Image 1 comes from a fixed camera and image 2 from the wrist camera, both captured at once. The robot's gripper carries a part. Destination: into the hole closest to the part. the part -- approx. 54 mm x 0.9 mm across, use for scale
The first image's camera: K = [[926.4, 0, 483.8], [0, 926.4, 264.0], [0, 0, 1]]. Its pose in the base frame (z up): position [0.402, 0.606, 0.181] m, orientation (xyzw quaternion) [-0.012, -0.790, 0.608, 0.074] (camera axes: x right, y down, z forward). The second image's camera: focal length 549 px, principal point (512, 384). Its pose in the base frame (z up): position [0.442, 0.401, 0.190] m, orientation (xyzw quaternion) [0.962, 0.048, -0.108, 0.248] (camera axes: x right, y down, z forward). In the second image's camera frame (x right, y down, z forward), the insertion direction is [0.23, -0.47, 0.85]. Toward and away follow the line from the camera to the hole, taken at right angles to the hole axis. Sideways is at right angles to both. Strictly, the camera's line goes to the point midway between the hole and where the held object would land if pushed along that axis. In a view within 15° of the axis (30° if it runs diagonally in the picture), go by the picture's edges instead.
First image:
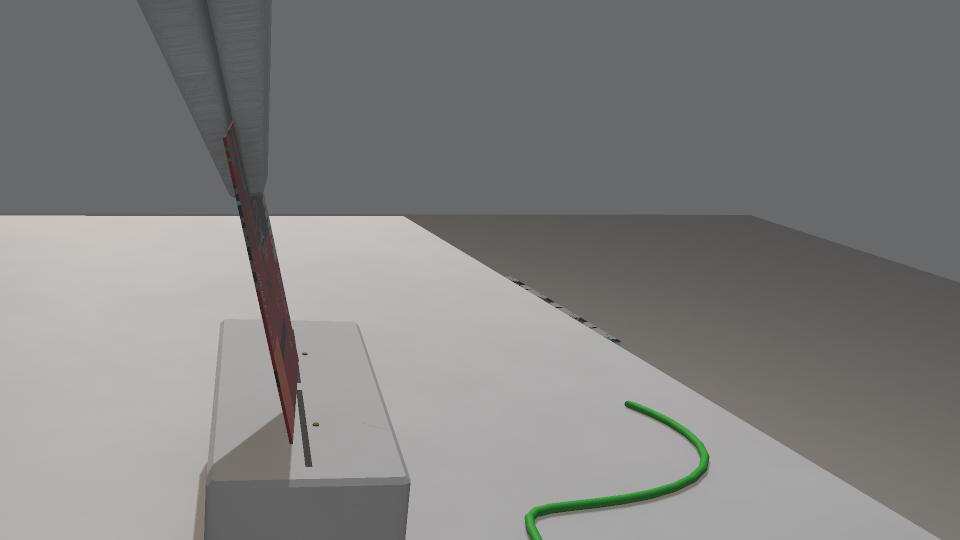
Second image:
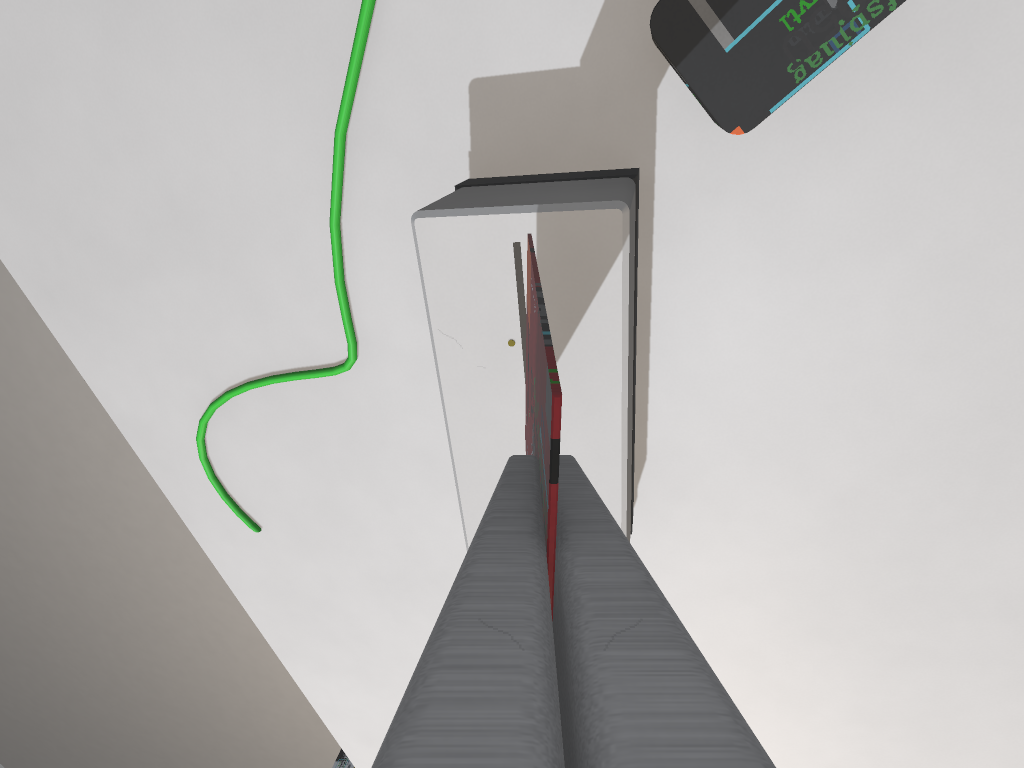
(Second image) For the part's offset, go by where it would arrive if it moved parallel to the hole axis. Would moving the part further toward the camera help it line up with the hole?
No
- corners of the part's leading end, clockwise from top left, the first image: (296, 362), (298, 362), (293, 441), (290, 442)
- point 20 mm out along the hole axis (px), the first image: (307, 364)
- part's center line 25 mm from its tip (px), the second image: (531, 384)

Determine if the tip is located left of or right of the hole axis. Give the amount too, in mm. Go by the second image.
0.7 mm right

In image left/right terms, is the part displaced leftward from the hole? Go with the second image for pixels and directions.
No
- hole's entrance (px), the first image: (303, 425)
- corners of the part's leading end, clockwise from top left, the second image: (527, 239), (531, 239), (528, 432), (525, 432)

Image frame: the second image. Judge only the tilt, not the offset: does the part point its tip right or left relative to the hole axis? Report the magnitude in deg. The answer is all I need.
10° left

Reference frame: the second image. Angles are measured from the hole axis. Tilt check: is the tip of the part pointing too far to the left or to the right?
left
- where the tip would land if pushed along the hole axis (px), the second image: (536, 326)

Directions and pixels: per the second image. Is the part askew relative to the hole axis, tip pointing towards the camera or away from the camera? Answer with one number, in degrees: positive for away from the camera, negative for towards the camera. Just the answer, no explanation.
9
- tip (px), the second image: (527, 343)
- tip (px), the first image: (294, 398)
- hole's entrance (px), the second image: (525, 342)
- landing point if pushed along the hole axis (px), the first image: (292, 431)
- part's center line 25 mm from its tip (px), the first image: (278, 323)
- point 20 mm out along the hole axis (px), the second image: (507, 376)

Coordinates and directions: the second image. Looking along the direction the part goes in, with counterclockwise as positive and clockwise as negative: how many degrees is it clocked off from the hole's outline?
-5°

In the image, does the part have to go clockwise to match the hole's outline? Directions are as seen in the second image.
No.

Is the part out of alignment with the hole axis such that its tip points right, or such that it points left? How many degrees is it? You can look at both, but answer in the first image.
13° right

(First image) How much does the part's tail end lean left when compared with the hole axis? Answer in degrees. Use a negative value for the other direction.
13
